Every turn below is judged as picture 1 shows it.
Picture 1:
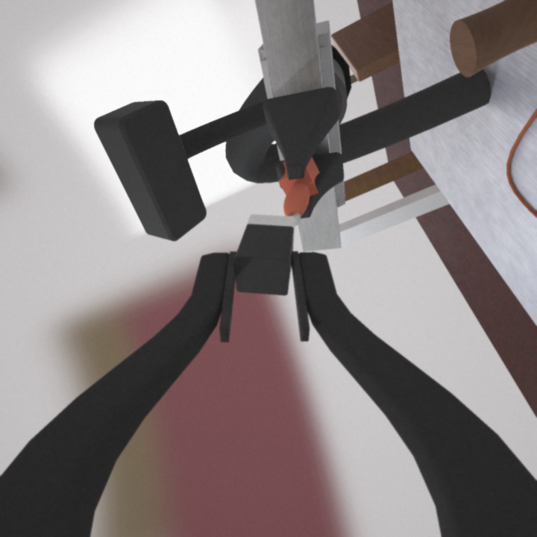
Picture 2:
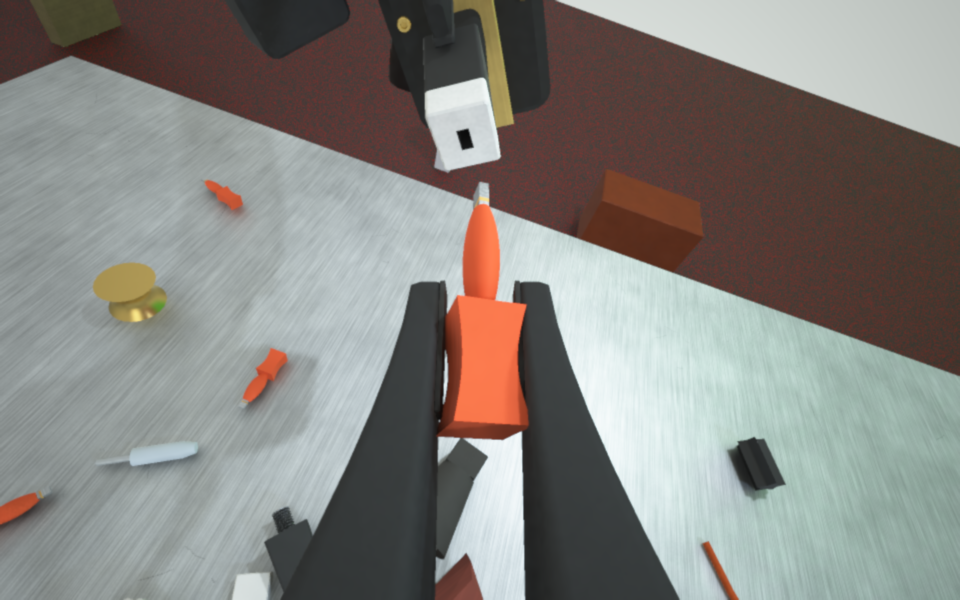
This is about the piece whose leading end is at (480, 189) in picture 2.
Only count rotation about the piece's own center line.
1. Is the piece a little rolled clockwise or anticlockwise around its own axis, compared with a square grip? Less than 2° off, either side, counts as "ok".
anticlockwise
